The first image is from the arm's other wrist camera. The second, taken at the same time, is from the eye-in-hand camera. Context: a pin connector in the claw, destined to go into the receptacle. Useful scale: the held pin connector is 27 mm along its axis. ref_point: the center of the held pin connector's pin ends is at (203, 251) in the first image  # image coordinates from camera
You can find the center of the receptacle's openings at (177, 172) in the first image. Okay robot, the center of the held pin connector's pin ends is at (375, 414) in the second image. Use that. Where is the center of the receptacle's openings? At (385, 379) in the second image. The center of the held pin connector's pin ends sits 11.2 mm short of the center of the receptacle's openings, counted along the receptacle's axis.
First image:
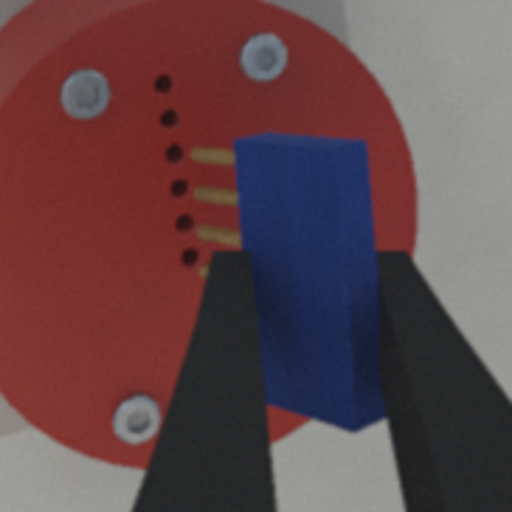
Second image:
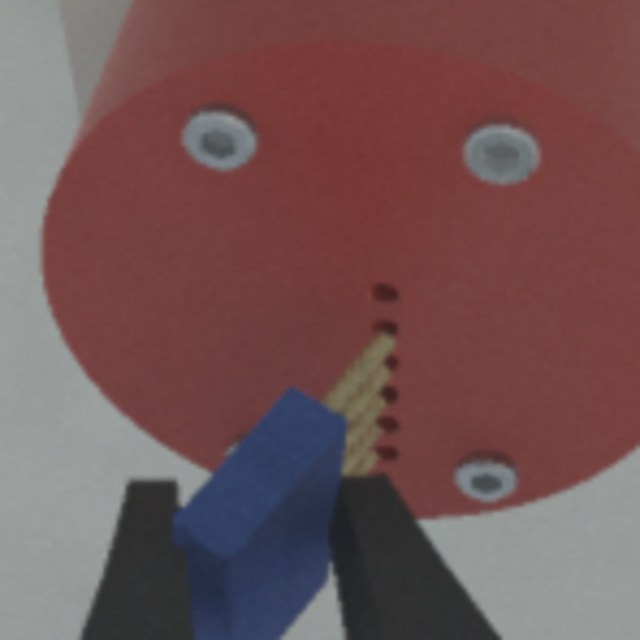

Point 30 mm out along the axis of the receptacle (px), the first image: (245, 245)
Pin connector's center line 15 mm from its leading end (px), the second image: (284, 524)
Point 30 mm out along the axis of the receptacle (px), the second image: (341, 616)
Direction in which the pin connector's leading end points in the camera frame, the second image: [0.65, -0.56, 0.52]
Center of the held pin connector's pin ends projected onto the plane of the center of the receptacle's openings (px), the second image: (390, 331)
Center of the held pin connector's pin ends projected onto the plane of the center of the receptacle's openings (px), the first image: (181, 223)
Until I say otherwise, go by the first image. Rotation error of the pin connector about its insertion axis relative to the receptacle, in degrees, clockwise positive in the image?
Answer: +8
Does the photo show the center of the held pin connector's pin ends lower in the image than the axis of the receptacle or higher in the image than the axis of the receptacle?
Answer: Lower
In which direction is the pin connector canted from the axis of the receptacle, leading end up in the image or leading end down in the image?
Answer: Down
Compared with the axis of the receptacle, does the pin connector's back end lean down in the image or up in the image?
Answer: Up
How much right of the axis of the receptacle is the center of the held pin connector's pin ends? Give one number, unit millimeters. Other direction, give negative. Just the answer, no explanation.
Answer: 0.6
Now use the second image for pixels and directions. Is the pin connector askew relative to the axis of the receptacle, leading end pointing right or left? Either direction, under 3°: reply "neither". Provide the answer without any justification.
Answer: Right
